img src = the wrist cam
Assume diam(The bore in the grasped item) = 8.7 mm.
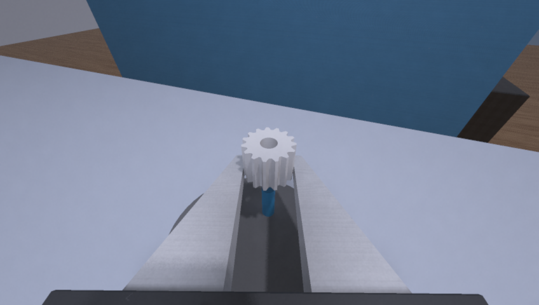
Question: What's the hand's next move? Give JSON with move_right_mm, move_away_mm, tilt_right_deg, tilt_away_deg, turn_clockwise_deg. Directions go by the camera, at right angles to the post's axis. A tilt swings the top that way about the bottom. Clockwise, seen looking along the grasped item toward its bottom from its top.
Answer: {"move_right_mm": 0.0, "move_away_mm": -0.2, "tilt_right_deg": 0, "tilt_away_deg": 0, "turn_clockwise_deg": 0}
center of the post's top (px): (268, 187)
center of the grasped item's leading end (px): (268, 171)
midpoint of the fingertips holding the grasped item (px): (268, 158)
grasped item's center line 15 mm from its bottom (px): (268, 150)
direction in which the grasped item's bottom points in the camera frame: [-0.01, 0.75, 0.66]
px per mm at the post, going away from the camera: 1.3
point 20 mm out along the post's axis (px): (268, 163)
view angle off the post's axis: 39°
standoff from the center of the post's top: 13.8 mm
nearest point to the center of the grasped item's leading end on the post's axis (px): (268, 171)
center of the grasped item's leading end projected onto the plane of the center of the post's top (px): (268, 187)
